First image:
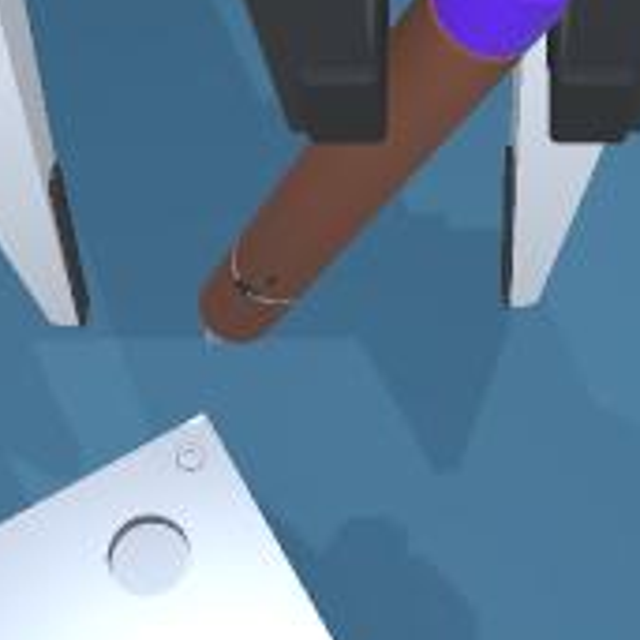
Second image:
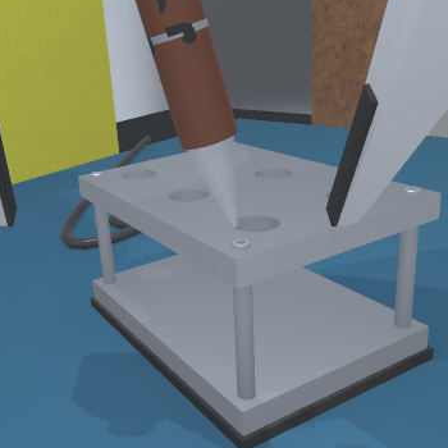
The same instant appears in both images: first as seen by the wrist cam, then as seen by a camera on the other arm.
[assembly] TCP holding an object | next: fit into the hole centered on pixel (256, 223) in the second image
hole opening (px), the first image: [148, 555]
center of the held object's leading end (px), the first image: [209, 339]
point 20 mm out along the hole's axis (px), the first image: [142, 534]
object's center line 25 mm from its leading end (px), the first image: [246, 295]
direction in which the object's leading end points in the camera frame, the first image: [-0.34, 0.34, 0.88]
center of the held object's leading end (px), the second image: [235, 225]
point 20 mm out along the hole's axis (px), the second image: [254, 152]
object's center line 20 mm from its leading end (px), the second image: [209, 139]
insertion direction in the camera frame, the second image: [0.09, 0.93, 0.35]
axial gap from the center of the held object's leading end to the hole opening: 12.1 mm
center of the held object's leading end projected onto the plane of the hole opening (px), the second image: [237, 276]
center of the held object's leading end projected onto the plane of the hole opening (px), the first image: [211, 359]

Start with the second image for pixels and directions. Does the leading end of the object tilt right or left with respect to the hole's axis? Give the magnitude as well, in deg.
13 deg right

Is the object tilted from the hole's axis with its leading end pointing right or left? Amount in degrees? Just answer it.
13 deg right

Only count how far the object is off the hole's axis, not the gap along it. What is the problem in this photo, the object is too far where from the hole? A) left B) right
A

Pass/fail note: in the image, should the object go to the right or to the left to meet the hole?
To the right

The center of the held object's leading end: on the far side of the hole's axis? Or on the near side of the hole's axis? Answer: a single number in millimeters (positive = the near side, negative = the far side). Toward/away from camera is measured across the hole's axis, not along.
32.8

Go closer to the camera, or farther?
Farther.
